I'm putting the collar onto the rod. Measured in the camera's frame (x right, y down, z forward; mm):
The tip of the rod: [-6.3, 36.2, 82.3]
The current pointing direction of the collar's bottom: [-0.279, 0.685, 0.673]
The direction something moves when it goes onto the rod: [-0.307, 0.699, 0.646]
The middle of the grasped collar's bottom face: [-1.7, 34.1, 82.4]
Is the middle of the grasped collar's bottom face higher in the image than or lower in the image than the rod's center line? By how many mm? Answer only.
higher, 1.5 mm

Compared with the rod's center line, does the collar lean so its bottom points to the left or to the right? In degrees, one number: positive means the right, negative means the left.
1.7

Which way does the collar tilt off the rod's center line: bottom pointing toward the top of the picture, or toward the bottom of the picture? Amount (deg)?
up, 1.7 degrees

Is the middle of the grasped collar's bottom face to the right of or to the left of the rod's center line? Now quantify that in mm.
right, 3.9 mm
